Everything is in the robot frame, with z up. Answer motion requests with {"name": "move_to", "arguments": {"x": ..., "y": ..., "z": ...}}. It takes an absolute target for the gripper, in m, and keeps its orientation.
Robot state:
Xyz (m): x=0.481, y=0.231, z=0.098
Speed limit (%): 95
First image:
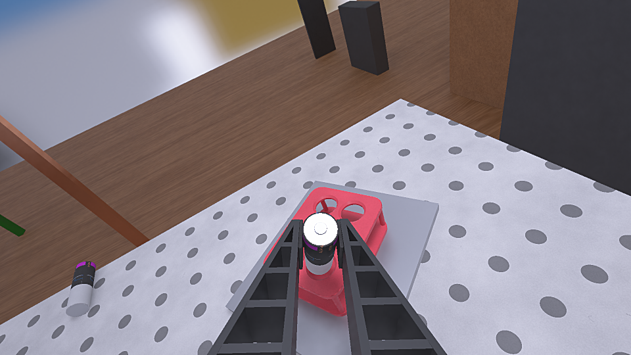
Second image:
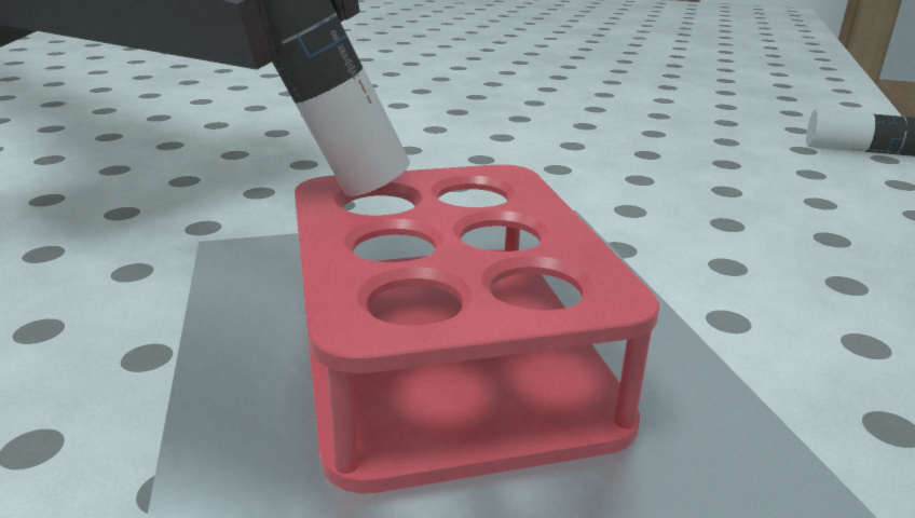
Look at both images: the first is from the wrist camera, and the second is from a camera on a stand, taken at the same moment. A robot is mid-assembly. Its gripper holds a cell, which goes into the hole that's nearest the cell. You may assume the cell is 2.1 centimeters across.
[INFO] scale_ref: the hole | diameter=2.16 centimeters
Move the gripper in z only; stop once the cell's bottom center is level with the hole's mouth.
{"name": "move_to", "arguments": {"x": 0.481, "y": 0.231, "z": 0.092}}
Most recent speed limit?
95%
